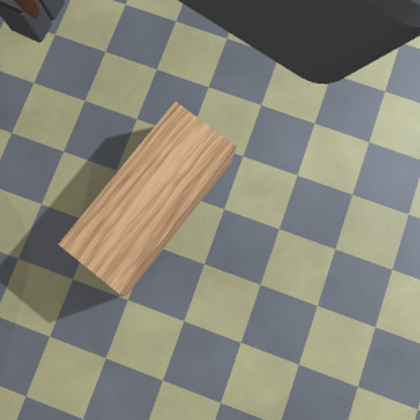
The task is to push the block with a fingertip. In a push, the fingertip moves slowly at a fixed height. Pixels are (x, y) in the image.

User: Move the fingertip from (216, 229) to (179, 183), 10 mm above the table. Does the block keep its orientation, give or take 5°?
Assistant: No.
